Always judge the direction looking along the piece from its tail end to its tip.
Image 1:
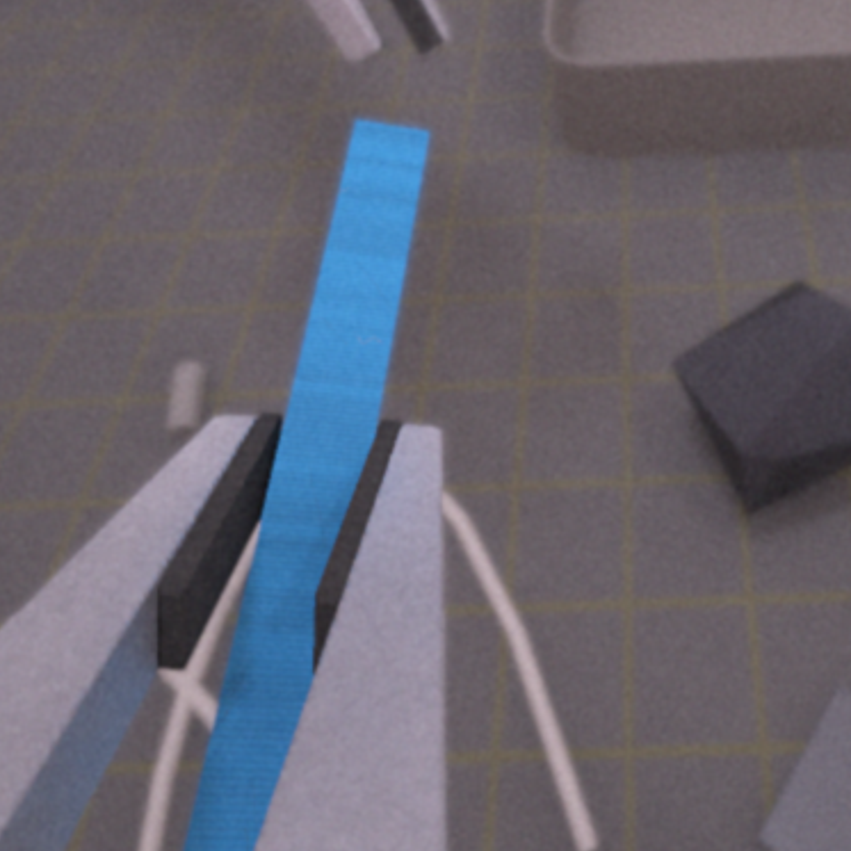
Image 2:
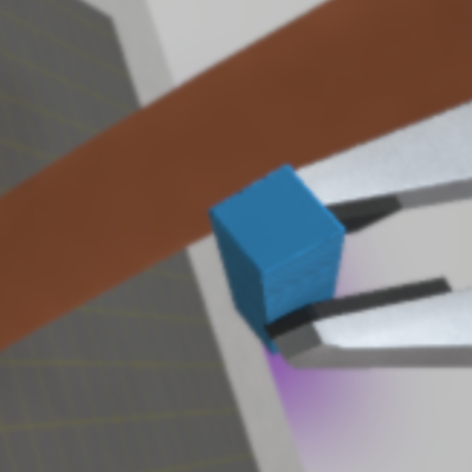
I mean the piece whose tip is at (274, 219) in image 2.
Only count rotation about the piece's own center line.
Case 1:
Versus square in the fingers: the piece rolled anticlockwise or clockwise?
Clockwise
